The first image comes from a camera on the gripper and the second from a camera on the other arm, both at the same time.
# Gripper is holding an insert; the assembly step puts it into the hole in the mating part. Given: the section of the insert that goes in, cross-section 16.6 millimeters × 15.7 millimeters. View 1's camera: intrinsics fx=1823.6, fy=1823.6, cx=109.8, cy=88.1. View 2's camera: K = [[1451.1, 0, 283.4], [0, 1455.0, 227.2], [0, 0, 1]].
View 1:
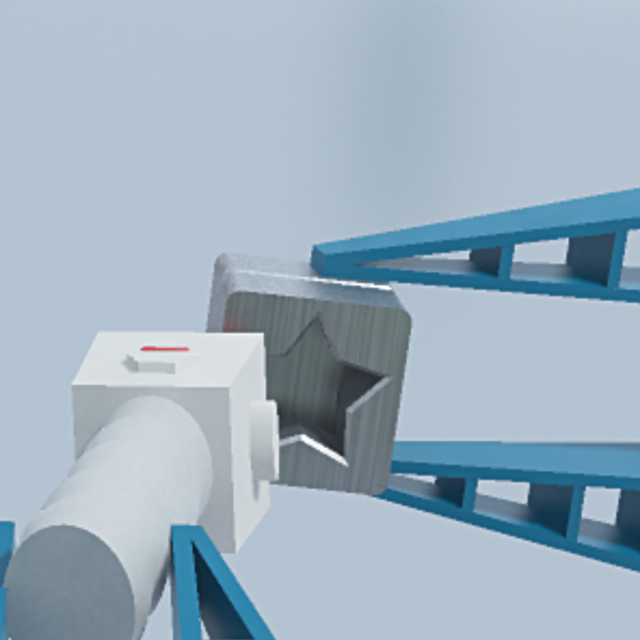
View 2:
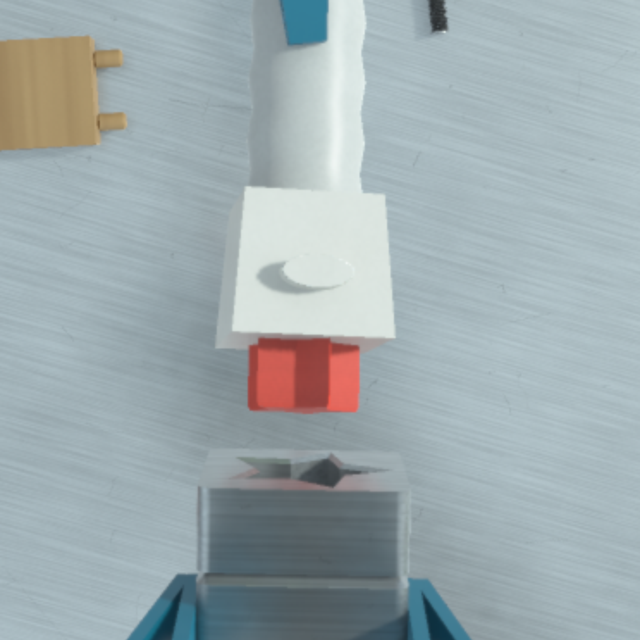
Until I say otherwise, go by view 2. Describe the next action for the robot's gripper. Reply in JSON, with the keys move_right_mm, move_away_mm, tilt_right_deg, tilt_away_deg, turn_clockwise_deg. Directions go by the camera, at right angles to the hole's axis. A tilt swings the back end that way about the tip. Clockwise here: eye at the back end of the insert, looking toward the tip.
{"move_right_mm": 0.7, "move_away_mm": -15.8, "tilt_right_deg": 0, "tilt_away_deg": -13, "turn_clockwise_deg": 10}
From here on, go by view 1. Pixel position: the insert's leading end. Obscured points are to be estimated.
x=196, y=398
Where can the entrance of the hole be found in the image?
x=307, y=393
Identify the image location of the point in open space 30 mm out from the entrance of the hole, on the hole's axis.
x=337, y=470
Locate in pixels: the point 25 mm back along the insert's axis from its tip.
x=161, y=454
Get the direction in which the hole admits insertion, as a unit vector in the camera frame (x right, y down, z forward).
[-0.01, -0.15, 0.99]
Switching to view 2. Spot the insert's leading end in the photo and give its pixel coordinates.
x=300, y=410
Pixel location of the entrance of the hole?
x=304, y=468
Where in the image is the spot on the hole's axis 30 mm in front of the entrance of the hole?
x=308, y=244
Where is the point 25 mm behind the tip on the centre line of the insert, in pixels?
x=303, y=240
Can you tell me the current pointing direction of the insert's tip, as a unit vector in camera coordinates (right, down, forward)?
[-0.02, 0.98, -0.19]
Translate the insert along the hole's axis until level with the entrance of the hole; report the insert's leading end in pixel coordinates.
x=299, y=446
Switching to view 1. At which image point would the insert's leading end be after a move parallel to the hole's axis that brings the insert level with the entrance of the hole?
x=194, y=386
